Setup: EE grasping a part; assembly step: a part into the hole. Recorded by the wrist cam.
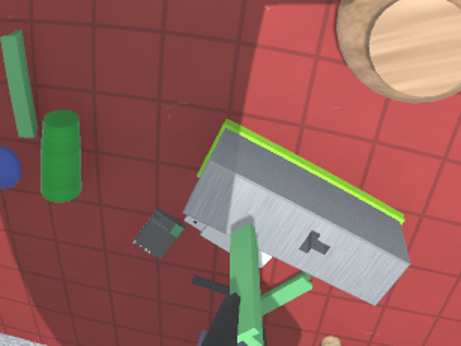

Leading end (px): (247, 235)
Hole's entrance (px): (316, 245)
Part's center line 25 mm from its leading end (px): (248, 275)
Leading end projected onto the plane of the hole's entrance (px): (249, 223)
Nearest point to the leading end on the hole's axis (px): (316, 257)
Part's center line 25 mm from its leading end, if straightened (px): (239, 269)
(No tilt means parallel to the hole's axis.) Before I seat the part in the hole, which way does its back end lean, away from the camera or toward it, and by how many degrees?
Away from the camera, by 6 degrees.
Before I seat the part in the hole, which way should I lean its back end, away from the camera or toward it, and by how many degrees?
Toward the camera, by 6 degrees.
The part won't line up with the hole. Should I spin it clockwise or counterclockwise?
Spin it 30° counterclockwise.
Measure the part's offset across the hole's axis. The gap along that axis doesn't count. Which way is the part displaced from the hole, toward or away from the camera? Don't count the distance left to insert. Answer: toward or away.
toward
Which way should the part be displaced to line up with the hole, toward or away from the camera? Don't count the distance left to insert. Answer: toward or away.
away
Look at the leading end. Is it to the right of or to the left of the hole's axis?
Left
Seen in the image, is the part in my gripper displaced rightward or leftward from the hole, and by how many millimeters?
Leftward, 30.1 mm
